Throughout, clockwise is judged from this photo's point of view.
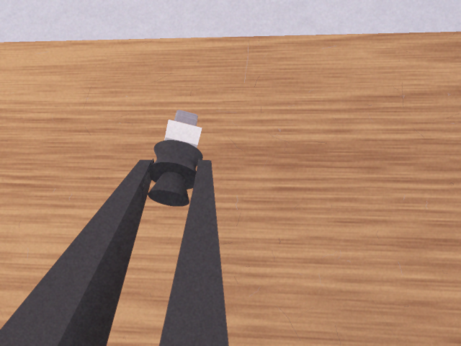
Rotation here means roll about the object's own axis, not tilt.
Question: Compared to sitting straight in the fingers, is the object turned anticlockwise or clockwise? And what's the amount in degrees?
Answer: 16 degrees clockwise
